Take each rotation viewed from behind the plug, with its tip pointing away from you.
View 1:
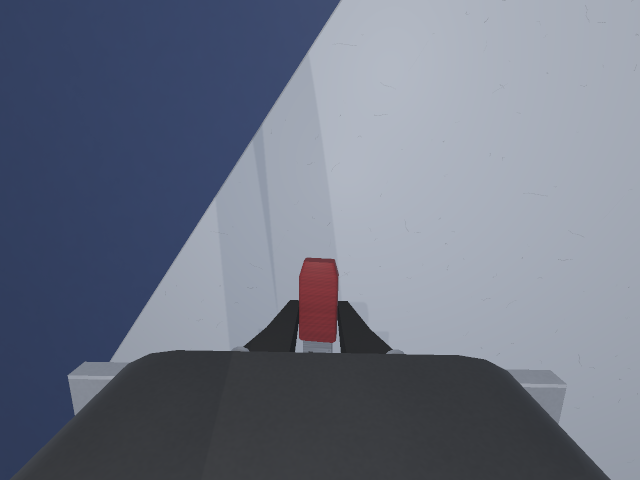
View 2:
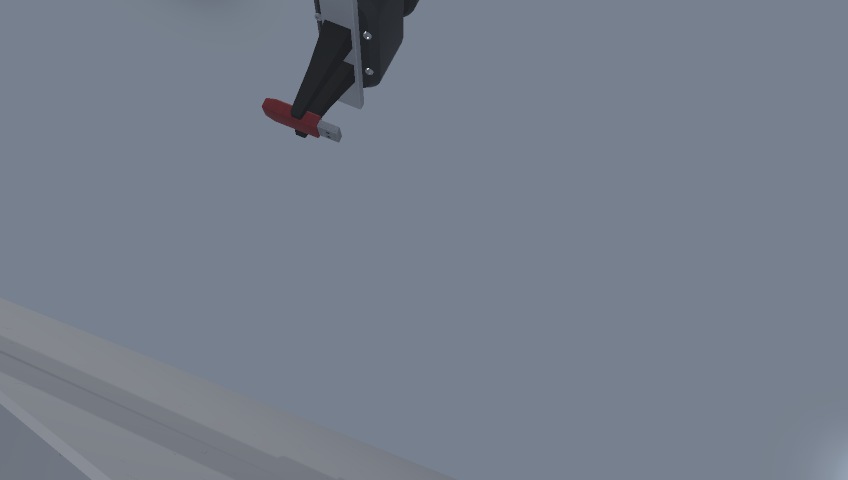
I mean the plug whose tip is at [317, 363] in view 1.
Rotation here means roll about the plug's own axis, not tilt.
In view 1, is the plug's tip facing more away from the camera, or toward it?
Away
